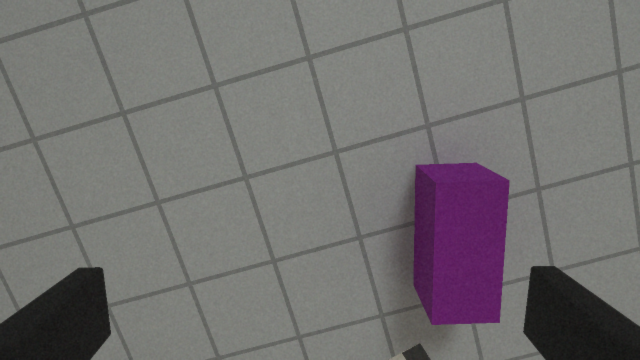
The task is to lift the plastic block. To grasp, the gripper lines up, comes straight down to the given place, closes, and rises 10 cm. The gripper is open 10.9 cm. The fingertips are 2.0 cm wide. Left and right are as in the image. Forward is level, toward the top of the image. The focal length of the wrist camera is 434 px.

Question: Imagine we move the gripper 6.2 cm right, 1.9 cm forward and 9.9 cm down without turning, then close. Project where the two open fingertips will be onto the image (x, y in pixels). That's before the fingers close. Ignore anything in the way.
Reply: (333, 159) and (563, 159)

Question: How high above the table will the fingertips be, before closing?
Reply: 0.7 cm

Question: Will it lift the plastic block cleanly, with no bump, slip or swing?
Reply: Yes
